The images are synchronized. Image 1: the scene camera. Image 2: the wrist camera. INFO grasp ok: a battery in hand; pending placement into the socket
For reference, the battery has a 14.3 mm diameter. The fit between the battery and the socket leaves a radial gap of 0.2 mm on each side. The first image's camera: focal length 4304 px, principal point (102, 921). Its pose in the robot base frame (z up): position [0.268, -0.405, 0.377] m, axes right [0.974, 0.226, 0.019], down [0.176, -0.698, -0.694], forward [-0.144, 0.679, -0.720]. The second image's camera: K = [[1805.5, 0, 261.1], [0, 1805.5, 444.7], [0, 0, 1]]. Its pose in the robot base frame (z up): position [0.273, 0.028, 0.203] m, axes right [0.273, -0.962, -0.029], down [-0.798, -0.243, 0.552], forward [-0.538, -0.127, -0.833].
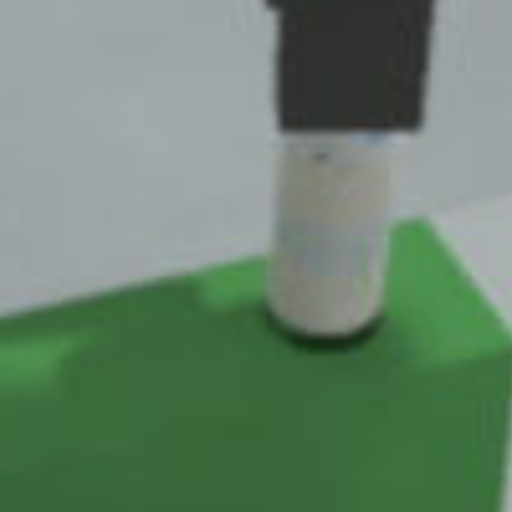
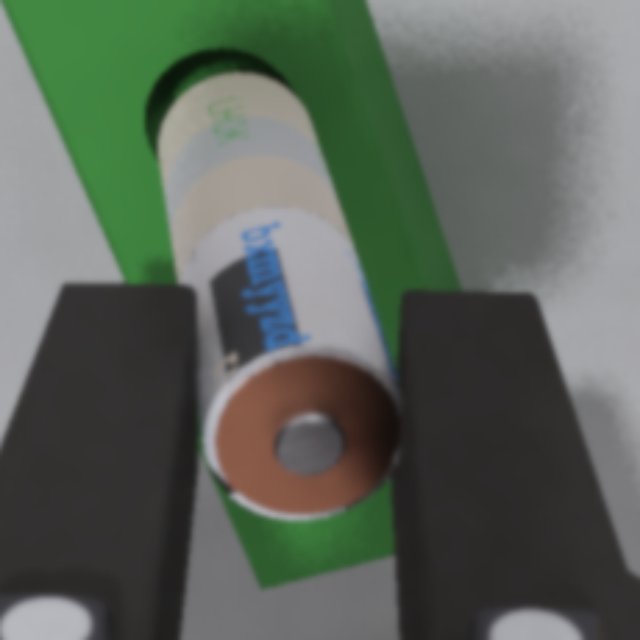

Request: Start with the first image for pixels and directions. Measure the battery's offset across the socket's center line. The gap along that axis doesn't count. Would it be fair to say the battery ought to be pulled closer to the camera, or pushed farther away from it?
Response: pushed
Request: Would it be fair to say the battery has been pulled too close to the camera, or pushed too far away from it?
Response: pulled
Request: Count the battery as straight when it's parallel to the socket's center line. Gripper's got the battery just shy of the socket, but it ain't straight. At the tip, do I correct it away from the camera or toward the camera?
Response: Toward
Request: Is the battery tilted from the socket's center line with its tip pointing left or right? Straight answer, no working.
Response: left
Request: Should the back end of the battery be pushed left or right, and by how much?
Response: Left, 2°
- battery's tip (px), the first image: (323, 293)
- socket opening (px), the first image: (321, 317)
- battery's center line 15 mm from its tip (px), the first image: (333, 205)
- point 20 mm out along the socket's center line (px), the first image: (330, 185)
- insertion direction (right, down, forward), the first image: [-0.02, 0.69, 0.72]
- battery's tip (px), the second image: (236, 145)
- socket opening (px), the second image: (222, 122)
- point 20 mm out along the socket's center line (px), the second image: (211, 218)
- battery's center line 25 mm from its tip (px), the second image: (266, 270)
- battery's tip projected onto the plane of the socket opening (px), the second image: (238, 124)
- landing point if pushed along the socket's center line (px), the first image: (321, 324)
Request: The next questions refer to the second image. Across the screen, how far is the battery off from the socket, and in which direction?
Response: 1.5 mm to the right
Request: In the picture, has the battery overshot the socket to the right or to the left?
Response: It has overshot to the right.
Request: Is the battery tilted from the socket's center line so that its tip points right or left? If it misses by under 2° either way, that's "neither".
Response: left
